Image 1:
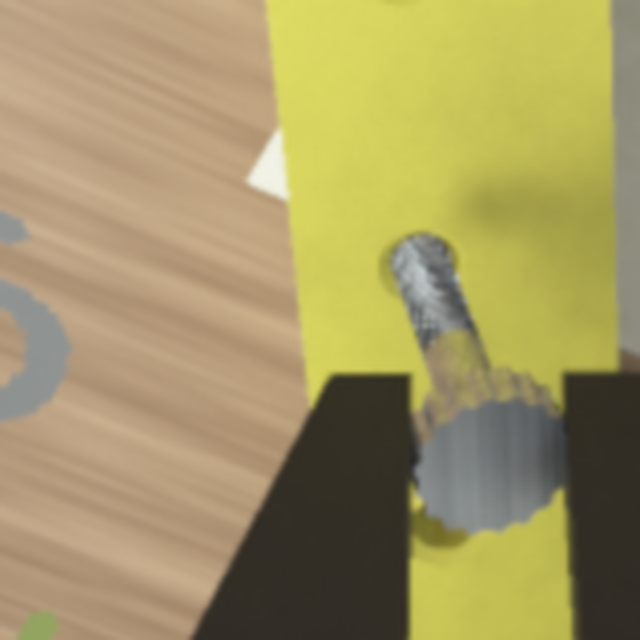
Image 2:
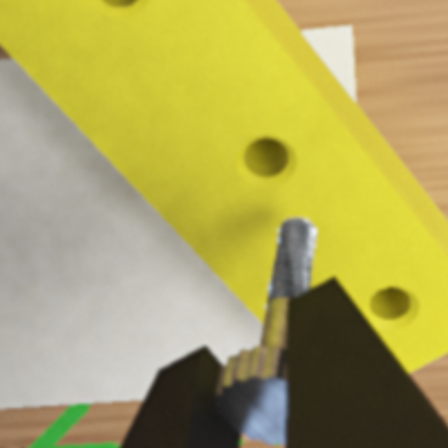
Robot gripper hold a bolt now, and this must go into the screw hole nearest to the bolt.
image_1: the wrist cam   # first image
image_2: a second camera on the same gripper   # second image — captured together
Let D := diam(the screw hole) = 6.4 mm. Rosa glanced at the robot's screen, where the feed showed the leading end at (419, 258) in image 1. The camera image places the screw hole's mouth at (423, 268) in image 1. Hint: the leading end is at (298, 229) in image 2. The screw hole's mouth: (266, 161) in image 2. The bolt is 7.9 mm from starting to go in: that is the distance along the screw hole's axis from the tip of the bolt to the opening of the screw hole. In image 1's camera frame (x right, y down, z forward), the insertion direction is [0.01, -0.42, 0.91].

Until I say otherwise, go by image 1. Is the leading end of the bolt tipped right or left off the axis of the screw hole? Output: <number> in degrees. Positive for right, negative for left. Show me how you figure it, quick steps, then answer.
Leading end at (419, 258)
20 mm back along its center line: (471, 403)
If it were straight, that would be at (413, 420)
The difference has a component of 57.4 px right
At about 13.12 px/mm, that's 57.4 / 13.12 = 4.4 mm
Its rear end leans asin(4.4 / 20) = 13° that way, so its leading end points left
=> -13

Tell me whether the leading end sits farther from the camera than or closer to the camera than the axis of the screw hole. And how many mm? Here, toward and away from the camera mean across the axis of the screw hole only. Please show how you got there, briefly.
Image 1: leading end at (419, 258), screw hole at (423, 268)
Image 2: leading end at (298, 229), screw hole at (266, 161)
Let g be the gap along the axis, d the offset away from image 1's camera, and s the offset to the right in image 1
s ≈ -0.4 mm
In image 1 it looks -0.9 mm out along the axis: 0.61 g + 0.8 d = -0.9
In image 2 it looks 9.0 mm out along the axis: 0.5 g - 0.75 d + 0.43 s = 9.0
Solving: g = 7.8 mm, d = -7.0 mm
=> 7.0 mm closer

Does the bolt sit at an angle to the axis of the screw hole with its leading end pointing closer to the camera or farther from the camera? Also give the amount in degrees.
4 degrees farther
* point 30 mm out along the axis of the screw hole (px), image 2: (270, 304)
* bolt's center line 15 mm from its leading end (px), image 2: (284, 319)
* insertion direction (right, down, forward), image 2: [0.03, -0.42, 0.91]
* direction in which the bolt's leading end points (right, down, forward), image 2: [0.18, -0.56, 0.81]
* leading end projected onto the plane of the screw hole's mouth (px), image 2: (295, 197)
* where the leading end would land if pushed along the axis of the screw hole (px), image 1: (421, 203)

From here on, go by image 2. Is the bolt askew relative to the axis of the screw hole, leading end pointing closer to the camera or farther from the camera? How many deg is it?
9 degrees closer

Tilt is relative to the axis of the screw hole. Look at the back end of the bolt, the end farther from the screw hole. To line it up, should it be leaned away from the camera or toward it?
Toward it
